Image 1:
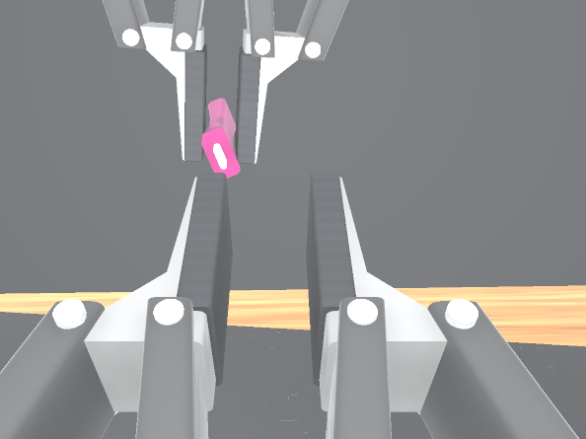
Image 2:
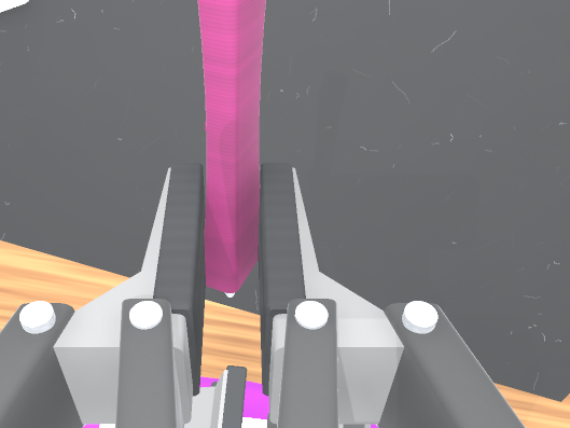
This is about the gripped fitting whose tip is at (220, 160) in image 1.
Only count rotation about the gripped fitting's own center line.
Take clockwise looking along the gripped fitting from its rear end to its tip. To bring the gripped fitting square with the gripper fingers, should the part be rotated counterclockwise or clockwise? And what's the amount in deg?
25 degrees counterclockwise
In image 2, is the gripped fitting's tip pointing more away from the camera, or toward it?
away
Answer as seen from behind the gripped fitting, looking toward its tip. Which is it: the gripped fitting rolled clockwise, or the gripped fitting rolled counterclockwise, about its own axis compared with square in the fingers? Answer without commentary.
clockwise
